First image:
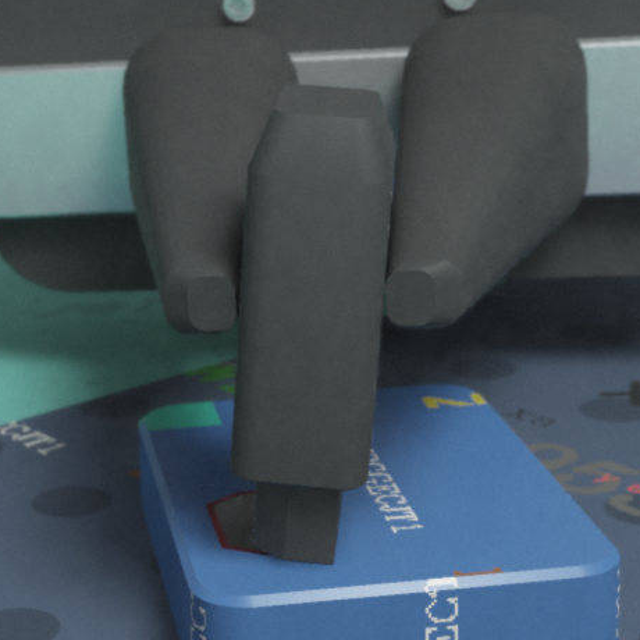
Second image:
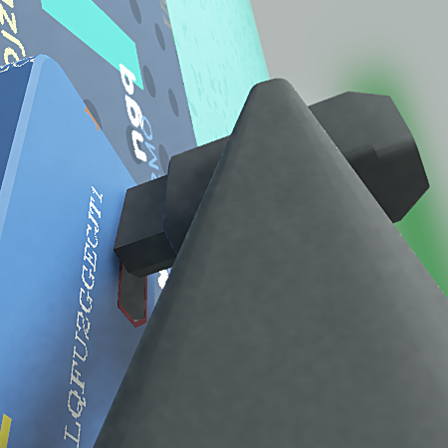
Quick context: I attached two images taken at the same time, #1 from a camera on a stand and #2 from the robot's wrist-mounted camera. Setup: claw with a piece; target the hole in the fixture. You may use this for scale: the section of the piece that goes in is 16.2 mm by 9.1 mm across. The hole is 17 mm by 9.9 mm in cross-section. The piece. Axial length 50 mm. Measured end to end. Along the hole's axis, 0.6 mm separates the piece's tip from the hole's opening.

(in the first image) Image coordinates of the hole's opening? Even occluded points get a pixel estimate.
(262, 521)
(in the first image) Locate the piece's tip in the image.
(297, 531)
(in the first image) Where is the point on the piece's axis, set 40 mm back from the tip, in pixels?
(322, 189)
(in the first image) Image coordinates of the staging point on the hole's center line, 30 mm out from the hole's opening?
(255, 271)
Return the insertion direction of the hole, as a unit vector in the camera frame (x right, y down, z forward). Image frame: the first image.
[0.04, 0.97, 0.24]
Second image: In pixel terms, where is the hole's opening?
(134, 272)
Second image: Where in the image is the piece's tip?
(131, 236)
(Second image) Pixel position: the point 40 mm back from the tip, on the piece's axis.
(350, 159)
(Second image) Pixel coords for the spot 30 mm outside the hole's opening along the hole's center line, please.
(304, 229)
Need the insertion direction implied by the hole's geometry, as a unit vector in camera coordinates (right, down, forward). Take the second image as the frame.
[-0.95, 0.27, 0.13]
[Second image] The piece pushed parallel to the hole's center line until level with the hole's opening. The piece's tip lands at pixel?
(128, 237)
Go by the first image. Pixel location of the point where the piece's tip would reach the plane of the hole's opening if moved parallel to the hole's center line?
(298, 536)
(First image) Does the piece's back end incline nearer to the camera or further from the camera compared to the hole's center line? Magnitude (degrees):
nearer, 1°
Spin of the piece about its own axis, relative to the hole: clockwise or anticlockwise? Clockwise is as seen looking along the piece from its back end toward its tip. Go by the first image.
clockwise
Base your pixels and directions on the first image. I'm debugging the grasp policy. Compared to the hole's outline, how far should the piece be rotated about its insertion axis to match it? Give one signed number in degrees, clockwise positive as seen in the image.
-15°
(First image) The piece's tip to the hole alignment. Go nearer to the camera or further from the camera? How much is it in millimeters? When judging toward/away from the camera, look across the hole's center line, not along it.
further, 4.4 mm
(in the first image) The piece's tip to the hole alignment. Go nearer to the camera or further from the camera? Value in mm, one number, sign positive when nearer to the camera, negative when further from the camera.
-4.4
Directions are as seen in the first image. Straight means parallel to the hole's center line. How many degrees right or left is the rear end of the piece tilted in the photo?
5° right.
